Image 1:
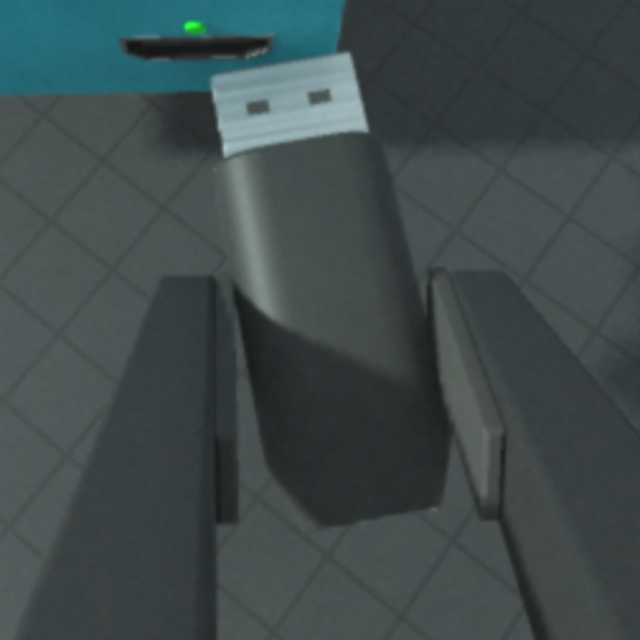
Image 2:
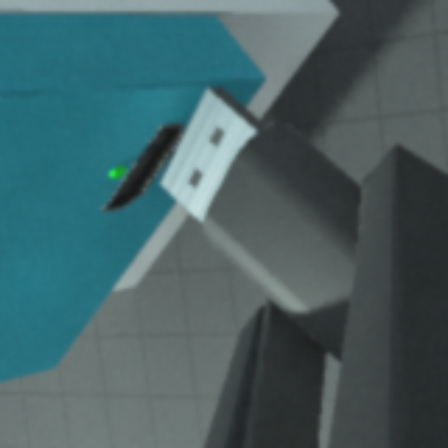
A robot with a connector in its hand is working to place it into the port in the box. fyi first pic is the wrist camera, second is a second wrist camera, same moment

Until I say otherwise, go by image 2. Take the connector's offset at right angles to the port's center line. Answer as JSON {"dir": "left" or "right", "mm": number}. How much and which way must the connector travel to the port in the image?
{"dir": "left", "mm": 7.0}
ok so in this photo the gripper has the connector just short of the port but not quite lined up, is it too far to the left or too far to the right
too far to the right
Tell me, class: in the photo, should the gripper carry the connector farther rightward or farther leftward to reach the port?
It should carry it farther leftward.
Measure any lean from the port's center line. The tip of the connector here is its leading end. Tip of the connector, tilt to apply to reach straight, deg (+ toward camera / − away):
4°
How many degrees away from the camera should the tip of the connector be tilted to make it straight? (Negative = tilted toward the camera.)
-4°
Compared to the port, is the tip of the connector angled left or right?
Left.
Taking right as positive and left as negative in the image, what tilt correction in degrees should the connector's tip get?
9°
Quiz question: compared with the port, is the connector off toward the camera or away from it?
Toward it
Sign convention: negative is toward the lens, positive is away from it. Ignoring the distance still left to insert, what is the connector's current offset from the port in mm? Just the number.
-4.4
